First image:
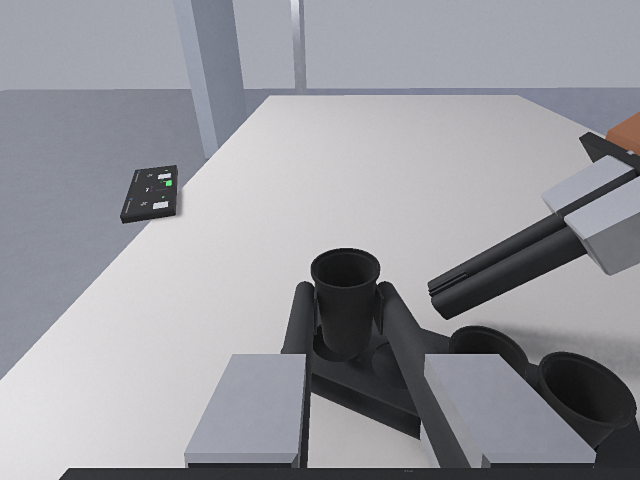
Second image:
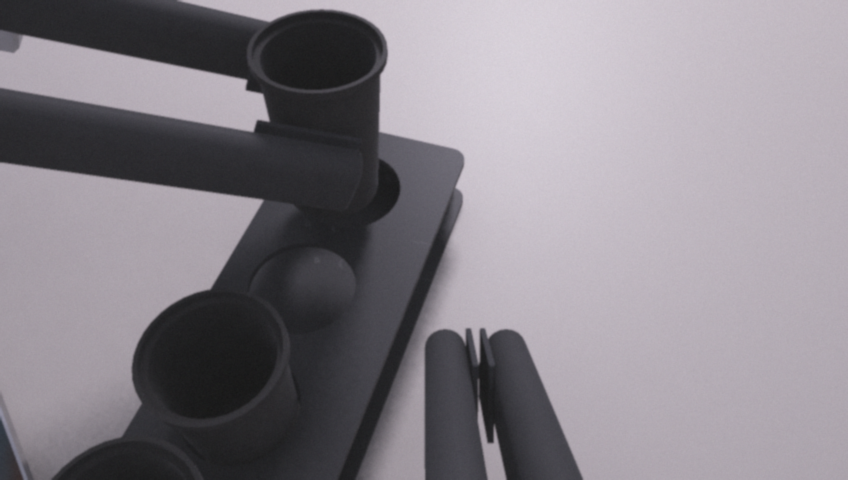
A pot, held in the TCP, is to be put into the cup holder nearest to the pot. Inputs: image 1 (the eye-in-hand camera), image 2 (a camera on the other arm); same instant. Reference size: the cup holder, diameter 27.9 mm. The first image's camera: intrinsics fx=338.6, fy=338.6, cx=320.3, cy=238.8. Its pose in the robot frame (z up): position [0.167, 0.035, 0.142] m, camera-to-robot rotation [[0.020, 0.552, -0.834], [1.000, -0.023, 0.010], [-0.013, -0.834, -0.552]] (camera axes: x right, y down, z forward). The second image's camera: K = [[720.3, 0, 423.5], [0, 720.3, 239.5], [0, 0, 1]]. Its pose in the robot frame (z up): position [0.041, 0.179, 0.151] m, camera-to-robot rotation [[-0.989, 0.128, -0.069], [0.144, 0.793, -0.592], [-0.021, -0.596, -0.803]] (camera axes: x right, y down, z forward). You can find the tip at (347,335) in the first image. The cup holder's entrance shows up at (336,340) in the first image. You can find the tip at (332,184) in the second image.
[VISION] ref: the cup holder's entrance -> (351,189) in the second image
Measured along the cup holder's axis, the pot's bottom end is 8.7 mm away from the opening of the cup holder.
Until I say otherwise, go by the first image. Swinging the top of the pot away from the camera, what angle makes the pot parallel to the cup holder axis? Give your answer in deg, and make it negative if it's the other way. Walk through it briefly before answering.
Tip at (347,335)
30 mm back along its center line: (345,289)
If it were straight, that would be at (349,291)
The difference has a component of 2.1 px away from the camera
At about 1.46 px/mm, that's 2.1 / 1.46 = 1.4 mm
Its top leans asin(1.4 / 30) = 3° that way, so its tip points towards the camera
Answer: -3

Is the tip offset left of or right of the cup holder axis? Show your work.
Tip at (347,335), cup holder at (336,340)
Gap along the axis ≈ 8.7 mm
Pushed straight in, it lands at (346,347)
Its miss has a component of 10.4 px right
Scale that way ≈ 1.89 px/mm
Offset = 10.4 / 1.89 = 5.5 mm
Answer: Right

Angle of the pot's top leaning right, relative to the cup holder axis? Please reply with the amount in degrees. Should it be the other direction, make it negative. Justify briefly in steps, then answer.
Tip at (347,335)
30 mm back along its center line: (345,289)
If it were straight, that would be at (349,291)
The difference has a component of 3.4 px left
At about 2.16 px/mm, that's 3.4 / 2.16 = 1.6 mm
Its top leans asin(1.6 / 30) = 3° that way, so its tip points right
Answer: -3

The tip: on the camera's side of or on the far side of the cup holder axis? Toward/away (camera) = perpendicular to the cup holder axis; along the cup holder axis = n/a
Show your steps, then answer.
The first image: tip at (347,335), cup holder at (336,340)
The second image: tip at (332,184), cup holder at (351,189)
Let g be the gap along the axis, d the offset away from the first image's camera, and s the offset to the right in the first image
s ≈ 5.5 mm
In the first image it looks 2.3 mm out along the axis: 0.64 g + 0.77 d - 0.02 s = 2.3
In the second image it looks -4.9 mm across the axis (right is positive): 0.99 d - 0.13 s = -4.9
Solving: g = 8.9 mm, d = -4.2 mm
Answer: Camera's side

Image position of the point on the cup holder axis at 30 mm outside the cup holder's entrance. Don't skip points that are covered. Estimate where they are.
(337,298)

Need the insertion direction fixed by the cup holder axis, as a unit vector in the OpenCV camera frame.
[0.01, 0.83, 0.55]

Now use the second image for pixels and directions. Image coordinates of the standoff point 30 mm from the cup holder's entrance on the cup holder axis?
(339,110)

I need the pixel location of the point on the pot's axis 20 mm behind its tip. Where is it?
(326,128)

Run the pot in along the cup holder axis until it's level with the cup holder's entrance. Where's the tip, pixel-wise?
(336,204)

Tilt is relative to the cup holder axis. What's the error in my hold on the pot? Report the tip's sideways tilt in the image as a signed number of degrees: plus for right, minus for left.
-3°

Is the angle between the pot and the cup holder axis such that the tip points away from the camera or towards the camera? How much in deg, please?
3° towards
